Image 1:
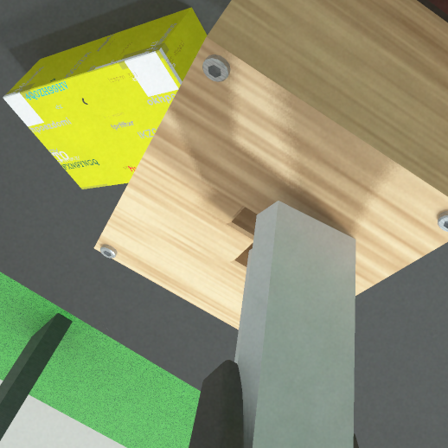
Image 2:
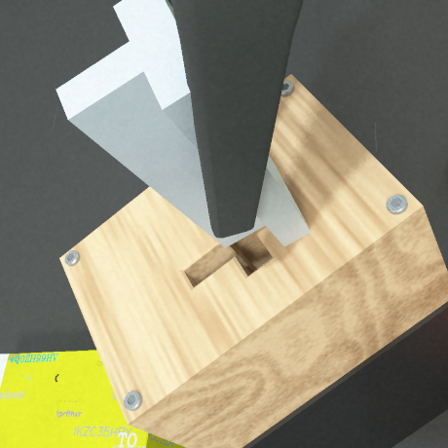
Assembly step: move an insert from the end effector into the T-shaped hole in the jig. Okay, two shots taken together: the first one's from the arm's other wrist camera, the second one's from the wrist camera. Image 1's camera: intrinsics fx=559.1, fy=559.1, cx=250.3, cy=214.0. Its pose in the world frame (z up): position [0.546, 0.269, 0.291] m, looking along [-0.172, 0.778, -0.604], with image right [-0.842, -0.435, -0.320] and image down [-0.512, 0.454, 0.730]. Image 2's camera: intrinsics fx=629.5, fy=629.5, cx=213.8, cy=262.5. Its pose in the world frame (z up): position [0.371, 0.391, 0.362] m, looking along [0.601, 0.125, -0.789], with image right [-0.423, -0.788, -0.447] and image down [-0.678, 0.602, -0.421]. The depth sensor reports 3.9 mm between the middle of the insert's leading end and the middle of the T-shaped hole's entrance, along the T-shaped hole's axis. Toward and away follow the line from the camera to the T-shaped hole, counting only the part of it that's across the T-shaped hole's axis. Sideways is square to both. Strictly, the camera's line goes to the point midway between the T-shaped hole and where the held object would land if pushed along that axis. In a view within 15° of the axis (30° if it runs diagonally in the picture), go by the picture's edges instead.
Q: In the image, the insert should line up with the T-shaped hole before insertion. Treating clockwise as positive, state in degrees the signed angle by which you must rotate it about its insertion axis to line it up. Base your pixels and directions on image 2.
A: -9°
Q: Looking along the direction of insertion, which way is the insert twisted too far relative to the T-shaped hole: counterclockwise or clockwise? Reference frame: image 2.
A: clockwise
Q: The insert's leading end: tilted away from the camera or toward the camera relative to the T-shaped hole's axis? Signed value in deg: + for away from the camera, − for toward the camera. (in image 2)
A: 14
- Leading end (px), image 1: [287, 239]
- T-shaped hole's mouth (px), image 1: [262, 251]
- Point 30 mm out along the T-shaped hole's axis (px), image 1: [231, 330]
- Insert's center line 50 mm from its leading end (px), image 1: [271, 411]
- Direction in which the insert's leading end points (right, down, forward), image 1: [0.11, -0.83, 0.54]
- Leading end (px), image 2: [256, 218]
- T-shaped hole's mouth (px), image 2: [219, 253]
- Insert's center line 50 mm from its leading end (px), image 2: [204, 161]
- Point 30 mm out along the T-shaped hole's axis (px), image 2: [177, 211]
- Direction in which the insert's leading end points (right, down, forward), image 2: [0.34, 0.24, 0.91]
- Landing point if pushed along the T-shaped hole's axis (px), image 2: [260, 223]
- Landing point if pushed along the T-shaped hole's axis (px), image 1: [291, 229]
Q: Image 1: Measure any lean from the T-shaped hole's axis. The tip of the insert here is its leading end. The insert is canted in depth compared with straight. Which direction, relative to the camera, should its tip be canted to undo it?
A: Away from the camera
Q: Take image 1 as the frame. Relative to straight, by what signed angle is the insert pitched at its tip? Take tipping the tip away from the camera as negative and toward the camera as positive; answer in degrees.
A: +4°
